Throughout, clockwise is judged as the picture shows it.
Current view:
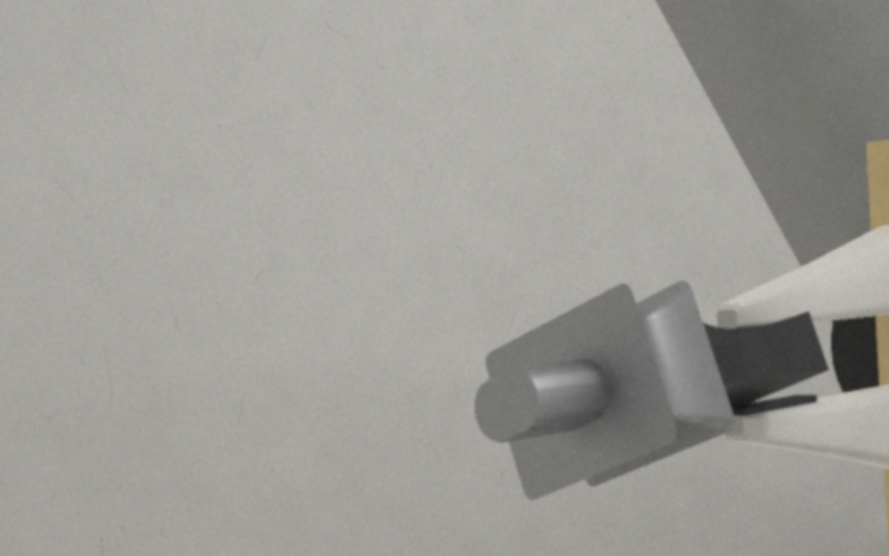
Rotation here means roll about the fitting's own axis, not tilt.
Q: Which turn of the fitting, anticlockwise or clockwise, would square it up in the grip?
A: clockwise
